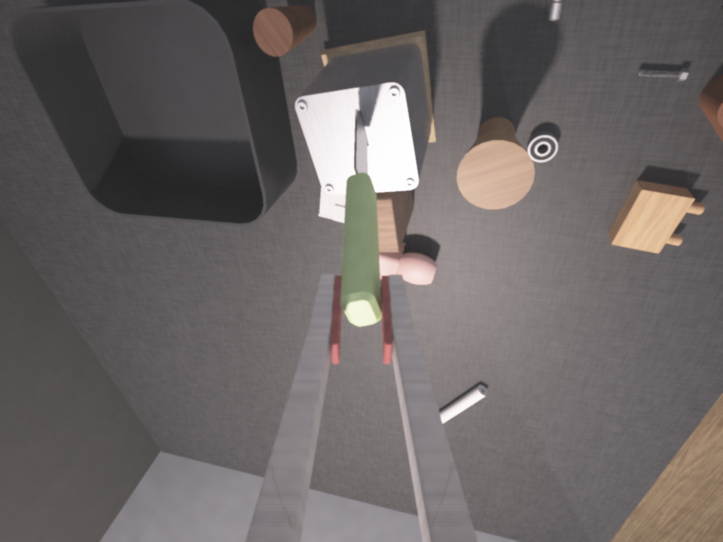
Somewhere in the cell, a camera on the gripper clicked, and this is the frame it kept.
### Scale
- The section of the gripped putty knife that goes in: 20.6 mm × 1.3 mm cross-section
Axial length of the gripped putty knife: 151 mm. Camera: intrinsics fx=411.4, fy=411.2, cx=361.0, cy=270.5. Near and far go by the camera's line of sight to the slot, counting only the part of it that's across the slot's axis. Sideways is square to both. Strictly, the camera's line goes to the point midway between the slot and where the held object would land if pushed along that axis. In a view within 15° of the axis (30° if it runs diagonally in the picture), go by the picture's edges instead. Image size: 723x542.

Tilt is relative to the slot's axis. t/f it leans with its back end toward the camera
true
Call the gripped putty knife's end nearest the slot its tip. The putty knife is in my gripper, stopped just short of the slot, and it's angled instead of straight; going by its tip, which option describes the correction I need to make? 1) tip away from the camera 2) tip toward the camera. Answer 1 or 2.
2
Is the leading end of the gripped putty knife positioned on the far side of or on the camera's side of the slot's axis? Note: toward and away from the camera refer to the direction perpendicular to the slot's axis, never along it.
Camera's side
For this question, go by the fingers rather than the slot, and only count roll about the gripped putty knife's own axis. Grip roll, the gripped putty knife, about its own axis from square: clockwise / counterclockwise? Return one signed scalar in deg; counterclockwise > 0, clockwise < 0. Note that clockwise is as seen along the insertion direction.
17.2
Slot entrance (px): (362, 129)
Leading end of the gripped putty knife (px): (361, 119)
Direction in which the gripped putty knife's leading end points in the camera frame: [0.00, -0.69, 0.72]
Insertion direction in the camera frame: [0.23, -0.69, 0.68]
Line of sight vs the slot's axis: 29.2°
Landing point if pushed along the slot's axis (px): (361, 119)
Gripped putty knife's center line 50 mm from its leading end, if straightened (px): (338, 162)
